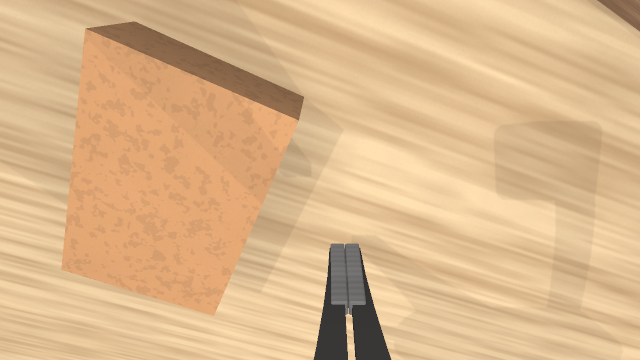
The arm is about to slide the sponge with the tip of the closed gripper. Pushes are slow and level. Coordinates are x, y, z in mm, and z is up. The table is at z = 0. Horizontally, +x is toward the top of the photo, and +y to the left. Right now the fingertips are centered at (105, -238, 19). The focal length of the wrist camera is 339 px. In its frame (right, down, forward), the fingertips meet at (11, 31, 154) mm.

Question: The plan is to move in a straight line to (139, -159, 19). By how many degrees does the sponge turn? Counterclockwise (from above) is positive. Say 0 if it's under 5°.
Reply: 0

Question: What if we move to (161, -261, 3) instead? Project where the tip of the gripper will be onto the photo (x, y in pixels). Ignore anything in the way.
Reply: (401, 119)

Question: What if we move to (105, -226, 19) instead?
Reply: (317, 248)

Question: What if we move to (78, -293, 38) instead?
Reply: (468, 326)
